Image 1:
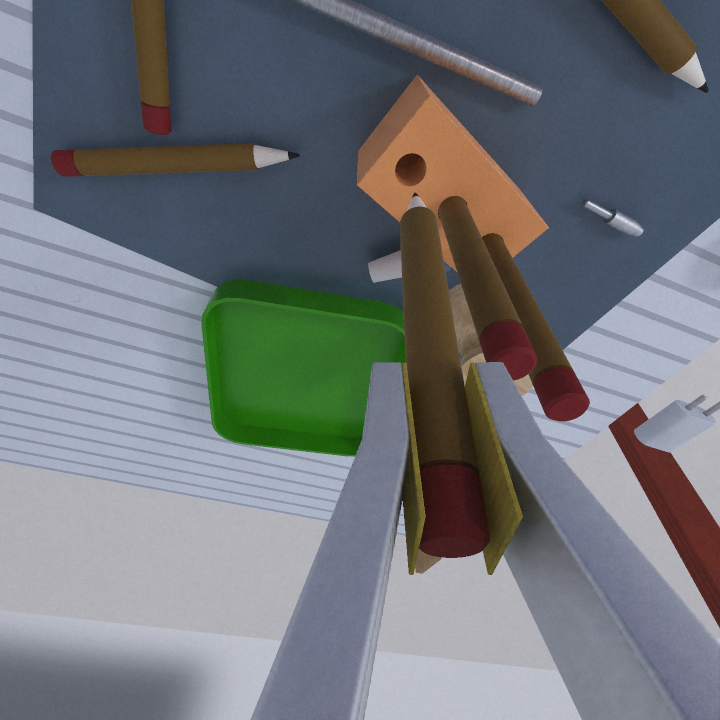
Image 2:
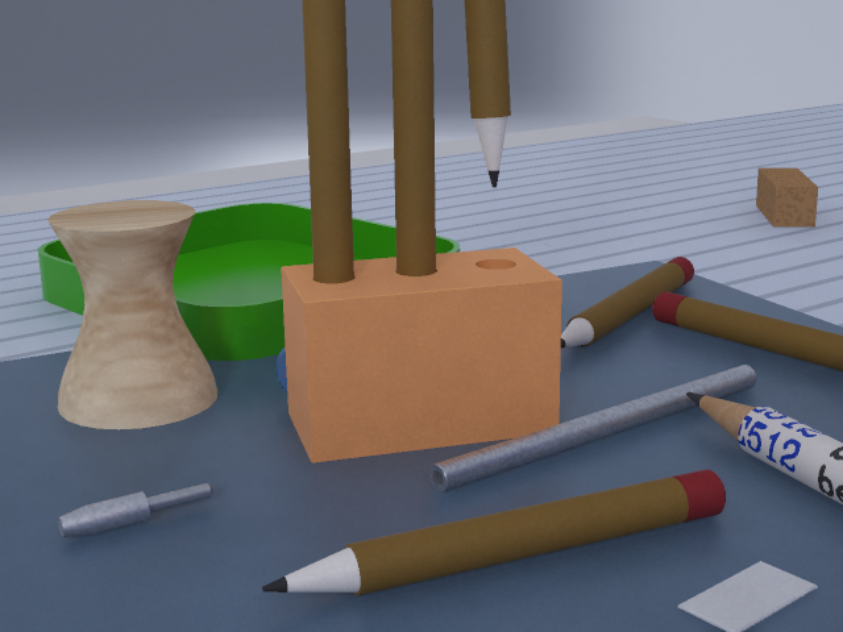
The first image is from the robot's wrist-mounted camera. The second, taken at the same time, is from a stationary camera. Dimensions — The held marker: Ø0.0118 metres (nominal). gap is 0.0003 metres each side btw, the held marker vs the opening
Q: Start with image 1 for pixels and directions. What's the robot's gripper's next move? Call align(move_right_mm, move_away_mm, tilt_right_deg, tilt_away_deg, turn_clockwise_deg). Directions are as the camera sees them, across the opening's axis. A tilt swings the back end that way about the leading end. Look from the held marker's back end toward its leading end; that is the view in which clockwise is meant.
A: align(0.5, -0.6, 3, -4, 0)
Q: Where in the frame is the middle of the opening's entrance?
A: x=410, y=170
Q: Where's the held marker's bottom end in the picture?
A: x=415, y=194
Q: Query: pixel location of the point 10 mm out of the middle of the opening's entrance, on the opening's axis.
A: x=412, y=178
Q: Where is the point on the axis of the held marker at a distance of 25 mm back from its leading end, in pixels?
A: x=418, y=230
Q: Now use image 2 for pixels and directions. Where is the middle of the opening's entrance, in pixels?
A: x=496, y=264
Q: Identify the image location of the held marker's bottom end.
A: x=494, y=187
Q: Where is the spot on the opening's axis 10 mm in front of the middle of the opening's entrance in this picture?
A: x=496, y=231
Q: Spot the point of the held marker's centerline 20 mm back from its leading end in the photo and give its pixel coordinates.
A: x=491, y=119
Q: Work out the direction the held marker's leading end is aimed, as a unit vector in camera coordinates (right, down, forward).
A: [0.07, 0.97, 0.22]
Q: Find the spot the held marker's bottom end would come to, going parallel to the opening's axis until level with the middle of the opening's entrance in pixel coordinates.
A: x=494, y=263
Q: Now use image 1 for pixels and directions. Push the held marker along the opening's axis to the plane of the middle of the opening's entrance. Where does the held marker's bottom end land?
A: x=409, y=172
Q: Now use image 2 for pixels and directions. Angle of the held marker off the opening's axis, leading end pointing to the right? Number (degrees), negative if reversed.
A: +3
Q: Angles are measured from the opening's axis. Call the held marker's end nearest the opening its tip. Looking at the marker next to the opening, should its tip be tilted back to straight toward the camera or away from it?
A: Its tip should be tilted back away from the camera.
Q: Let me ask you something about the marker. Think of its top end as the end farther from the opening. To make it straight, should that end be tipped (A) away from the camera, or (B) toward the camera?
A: B
